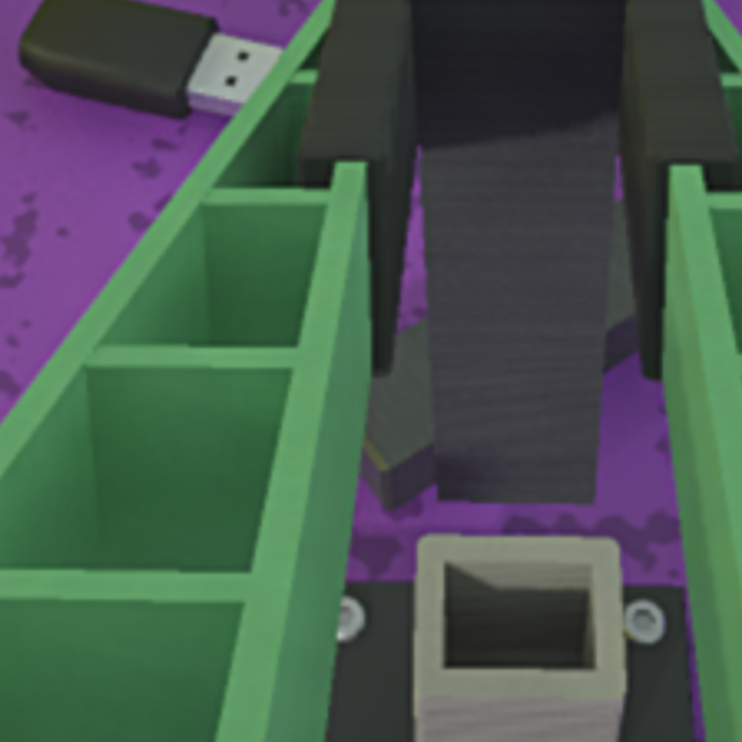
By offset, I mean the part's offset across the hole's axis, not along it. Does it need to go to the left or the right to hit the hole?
right
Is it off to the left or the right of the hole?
left
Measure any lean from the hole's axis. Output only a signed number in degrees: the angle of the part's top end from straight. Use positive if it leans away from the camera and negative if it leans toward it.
2
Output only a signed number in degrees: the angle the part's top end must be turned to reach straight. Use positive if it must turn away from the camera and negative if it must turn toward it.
-2
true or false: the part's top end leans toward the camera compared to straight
false
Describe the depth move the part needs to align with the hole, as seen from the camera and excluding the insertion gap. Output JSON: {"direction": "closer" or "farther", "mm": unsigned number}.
{"direction": "closer", "mm": 7.3}
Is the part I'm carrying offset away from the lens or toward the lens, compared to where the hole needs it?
It's offset away from the lens.
